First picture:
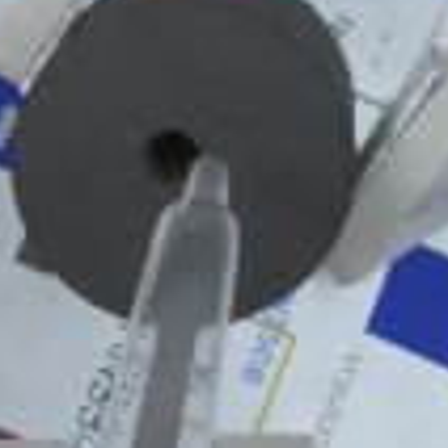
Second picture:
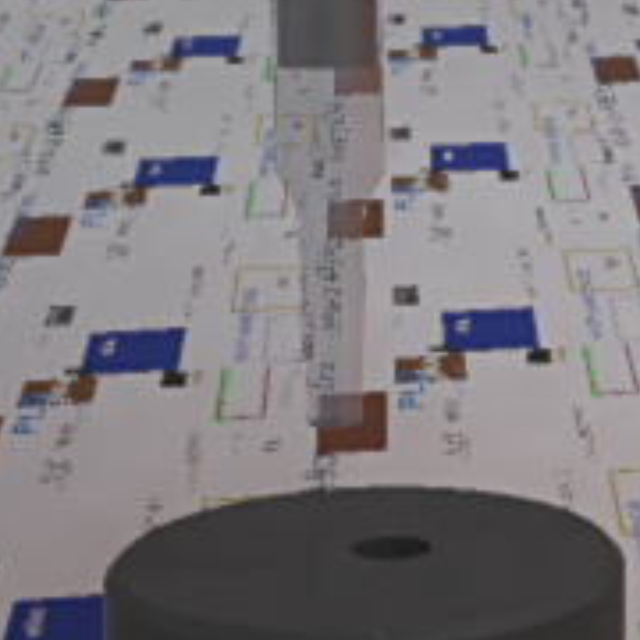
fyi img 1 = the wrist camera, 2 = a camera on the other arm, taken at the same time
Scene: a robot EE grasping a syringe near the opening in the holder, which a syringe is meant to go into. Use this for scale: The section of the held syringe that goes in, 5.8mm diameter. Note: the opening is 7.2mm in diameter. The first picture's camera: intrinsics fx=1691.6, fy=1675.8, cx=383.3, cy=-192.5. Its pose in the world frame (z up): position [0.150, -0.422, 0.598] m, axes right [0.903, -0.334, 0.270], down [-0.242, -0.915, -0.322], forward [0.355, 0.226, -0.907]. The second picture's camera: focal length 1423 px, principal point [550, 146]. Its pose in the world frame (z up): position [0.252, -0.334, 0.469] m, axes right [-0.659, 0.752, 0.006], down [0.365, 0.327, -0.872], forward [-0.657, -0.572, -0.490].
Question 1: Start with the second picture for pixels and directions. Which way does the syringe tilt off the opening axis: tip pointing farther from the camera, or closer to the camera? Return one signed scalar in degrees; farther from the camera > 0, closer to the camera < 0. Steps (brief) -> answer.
If it were straight, the syringe would be seen about 78° from end-on
It's seen about 79° from end-on
Its tail end leans 79 - 78 = 1° farther from the camera, so its tip points closer to the camera
Answer: -1

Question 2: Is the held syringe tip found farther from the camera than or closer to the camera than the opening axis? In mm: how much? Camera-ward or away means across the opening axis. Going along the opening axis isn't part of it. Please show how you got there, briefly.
The second picture: tip at [335, 422], opening at [392, 547]
The first picture: tip at [210, 174], opening at [171, 156]
Let g be the gap along the axis, d the offset away from the second picture's camera, and s the offset to the right in the second picture
s ≈ -4.8 mm
In the second picture it looks 10.4 mm out along the axis: 0.96 g + 0.28 d + 0.01 s = 10.4
In the first picture it looks 0.7 mm out along the axis: 0.31 g + 0.94 d - 0.1 s = 0.7
Solving: g = 12.0 mm, d = -3.7 mm
Answer: 3.7 mm closer

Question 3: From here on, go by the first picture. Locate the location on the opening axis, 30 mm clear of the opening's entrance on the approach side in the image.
[143, 237]

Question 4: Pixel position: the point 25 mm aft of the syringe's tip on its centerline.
[194, 250]

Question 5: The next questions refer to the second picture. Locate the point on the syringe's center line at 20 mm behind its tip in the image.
[330, 187]

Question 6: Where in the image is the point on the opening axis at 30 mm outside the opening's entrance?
[391, 208]

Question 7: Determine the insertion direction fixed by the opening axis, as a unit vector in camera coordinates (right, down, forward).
[0.00, 1.00, 0.01]

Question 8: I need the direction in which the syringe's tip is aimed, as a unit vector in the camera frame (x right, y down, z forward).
[0.02, 1.00, 0.01]

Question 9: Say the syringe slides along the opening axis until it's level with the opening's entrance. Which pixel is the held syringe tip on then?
[335, 562]

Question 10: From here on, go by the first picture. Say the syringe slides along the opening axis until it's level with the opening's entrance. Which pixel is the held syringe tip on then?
[217, 146]
